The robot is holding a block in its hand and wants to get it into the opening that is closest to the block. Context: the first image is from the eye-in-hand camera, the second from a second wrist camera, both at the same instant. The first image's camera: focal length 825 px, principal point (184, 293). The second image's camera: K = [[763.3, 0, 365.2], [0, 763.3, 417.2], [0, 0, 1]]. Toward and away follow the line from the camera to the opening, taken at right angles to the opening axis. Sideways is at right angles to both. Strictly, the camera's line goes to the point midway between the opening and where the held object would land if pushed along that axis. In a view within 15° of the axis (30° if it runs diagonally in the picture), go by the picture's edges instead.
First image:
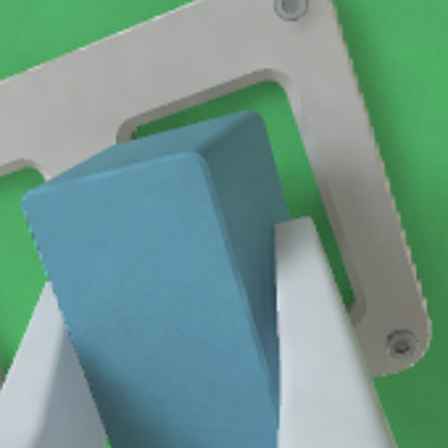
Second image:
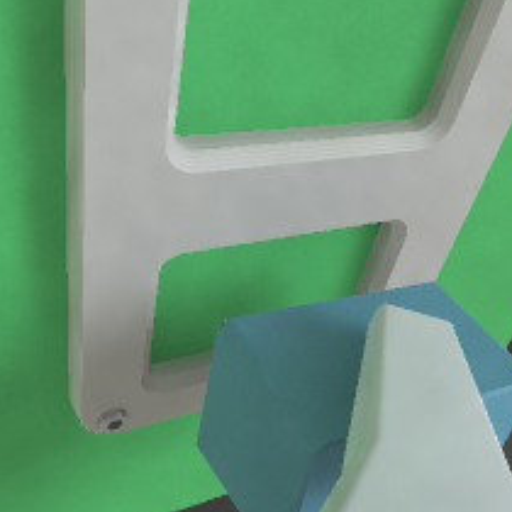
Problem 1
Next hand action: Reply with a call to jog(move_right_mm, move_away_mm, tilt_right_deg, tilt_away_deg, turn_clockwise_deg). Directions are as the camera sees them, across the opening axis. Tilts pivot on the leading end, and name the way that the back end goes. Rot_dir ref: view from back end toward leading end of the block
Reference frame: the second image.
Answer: jog(-0.9, 1.3, -5, 5, -4)
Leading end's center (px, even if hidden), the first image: (216, 256)
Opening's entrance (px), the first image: (241, 225)
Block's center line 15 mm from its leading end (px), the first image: (182, 294)
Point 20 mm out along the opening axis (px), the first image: (218, 267)
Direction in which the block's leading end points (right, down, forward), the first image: [0.35, -0.38, 0.86]
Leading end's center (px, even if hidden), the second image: (319, 361)
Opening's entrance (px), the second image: (277, 307)
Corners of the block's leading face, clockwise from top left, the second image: (220, 320), (436, 281), (391, 391), (197, 446)
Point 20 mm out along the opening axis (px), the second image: (334, 394)
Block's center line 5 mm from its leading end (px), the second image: (336, 382)
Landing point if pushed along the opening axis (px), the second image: (279, 301)
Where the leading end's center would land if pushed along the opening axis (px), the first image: (232, 228)
